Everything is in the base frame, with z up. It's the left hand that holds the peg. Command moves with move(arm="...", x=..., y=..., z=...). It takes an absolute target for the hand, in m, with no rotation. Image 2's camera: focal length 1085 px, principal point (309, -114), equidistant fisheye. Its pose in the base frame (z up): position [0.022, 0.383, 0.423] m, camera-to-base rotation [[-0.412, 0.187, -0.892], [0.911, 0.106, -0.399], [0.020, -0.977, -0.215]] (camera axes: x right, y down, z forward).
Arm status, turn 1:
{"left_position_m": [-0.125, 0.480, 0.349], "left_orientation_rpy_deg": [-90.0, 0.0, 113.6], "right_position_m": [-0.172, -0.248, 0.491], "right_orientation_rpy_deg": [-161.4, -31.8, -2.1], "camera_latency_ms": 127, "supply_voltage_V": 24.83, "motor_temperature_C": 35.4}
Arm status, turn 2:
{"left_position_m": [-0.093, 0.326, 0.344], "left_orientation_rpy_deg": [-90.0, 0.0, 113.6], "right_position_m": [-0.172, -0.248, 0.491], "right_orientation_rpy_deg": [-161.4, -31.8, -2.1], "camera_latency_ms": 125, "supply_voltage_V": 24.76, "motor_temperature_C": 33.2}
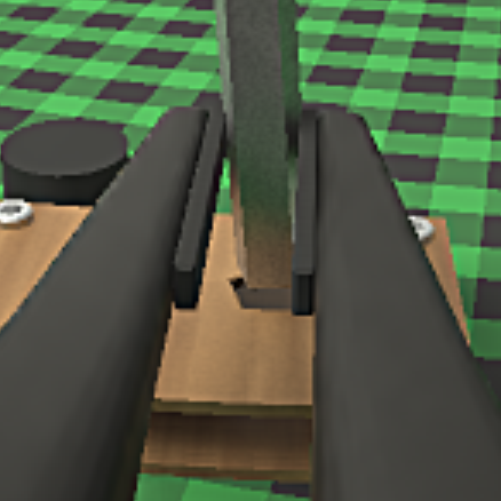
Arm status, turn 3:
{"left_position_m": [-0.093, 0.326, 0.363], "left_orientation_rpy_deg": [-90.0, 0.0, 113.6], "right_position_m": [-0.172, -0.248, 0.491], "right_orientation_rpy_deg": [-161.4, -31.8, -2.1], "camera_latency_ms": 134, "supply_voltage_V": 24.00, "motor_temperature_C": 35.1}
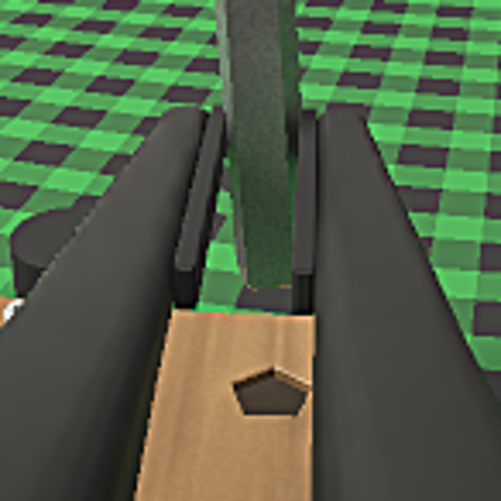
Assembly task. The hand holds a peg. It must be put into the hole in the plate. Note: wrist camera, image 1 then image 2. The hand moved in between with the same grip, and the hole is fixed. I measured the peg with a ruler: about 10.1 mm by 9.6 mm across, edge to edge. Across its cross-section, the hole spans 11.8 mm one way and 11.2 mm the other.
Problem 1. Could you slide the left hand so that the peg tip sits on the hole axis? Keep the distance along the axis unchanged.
move(arm="left", x=-0.093, y=0.326, z=0.363)
